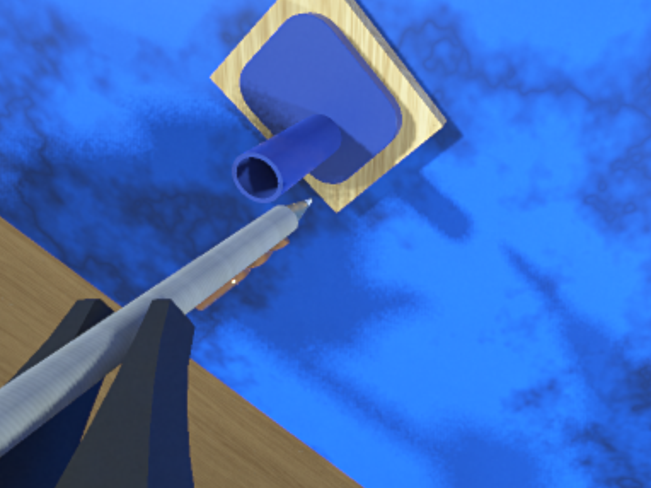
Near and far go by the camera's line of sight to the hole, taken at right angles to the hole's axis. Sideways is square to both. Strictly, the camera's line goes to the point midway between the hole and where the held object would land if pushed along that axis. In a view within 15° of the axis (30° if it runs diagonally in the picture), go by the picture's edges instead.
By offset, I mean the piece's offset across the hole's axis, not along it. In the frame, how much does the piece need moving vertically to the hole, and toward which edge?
13 mm, toward the top edge
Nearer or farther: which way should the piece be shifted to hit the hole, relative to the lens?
Farther
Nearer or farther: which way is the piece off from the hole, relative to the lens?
Nearer
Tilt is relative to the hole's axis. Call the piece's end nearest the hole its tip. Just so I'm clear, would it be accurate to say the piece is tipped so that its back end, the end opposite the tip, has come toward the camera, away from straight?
No
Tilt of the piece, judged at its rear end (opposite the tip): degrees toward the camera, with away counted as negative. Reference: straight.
-6.0°
